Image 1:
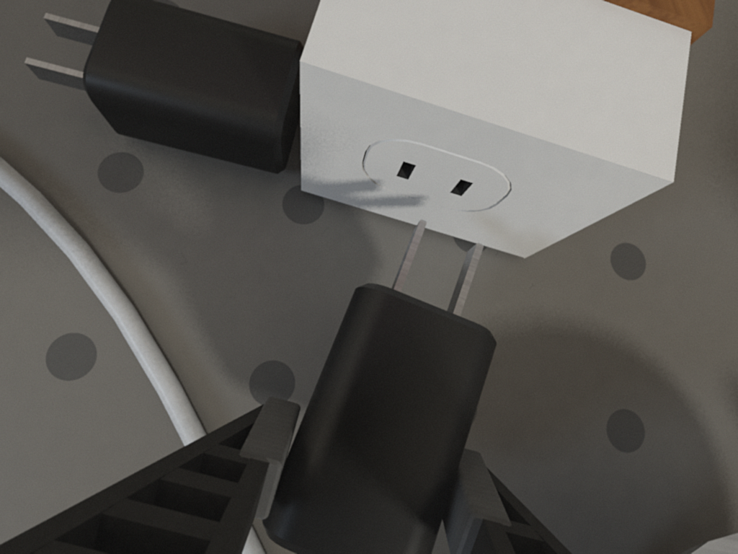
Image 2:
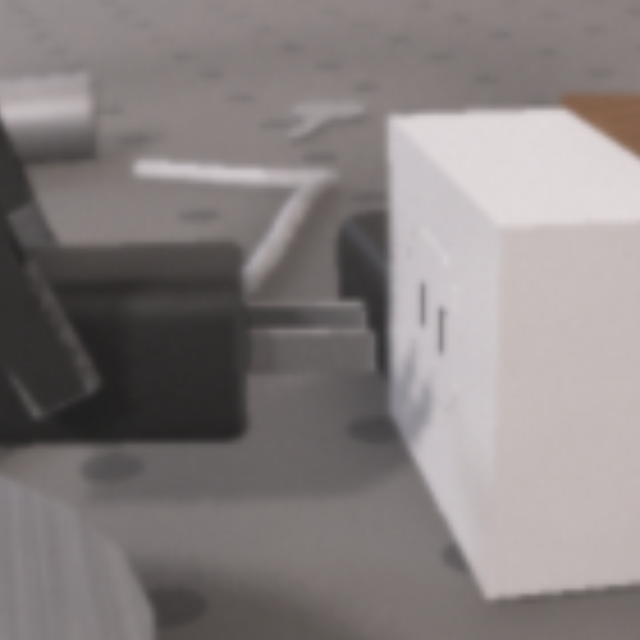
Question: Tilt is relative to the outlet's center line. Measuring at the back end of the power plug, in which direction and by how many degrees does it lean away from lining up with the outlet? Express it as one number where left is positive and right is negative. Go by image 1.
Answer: +6°
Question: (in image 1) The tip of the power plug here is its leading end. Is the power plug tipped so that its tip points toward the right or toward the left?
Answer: Its tip points toward the right.
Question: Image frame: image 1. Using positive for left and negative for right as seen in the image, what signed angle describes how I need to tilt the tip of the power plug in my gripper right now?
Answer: 6°
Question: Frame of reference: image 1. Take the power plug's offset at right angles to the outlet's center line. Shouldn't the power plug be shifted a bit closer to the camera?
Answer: Yes
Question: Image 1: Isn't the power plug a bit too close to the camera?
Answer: No
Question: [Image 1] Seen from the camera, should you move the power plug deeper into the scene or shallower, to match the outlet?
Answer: Shallower
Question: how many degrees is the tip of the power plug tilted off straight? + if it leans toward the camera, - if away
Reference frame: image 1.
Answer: -2°
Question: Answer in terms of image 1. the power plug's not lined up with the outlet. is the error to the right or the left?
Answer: to the right
